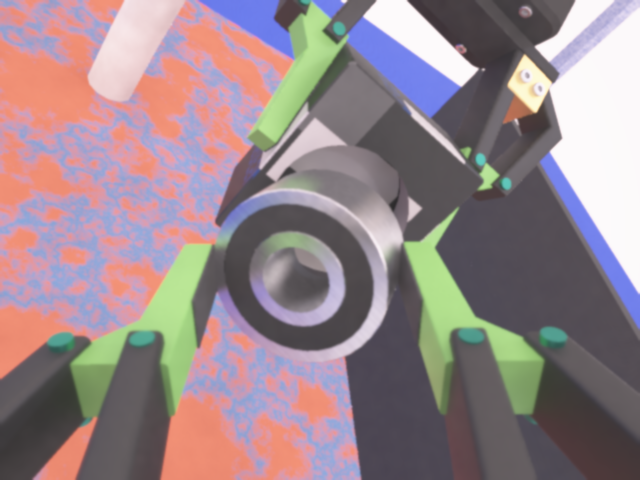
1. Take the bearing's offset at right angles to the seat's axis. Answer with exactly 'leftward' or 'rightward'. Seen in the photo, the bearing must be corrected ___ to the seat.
rightward

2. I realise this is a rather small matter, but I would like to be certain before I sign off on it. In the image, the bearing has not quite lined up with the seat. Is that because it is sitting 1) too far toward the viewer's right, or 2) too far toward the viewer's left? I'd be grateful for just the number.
2

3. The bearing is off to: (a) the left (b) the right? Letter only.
a

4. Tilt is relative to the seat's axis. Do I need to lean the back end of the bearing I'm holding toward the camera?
No.

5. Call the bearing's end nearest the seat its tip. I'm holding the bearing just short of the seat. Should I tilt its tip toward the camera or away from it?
Toward the camera.

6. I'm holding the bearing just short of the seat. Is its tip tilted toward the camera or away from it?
Away from the camera.

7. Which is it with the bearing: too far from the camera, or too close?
Too close to the camera, 2.0 mm.

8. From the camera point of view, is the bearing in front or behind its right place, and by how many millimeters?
In front, 2.0 mm

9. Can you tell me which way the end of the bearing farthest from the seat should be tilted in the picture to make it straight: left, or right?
Right

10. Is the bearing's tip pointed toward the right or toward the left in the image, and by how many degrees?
Toward the right, 18°
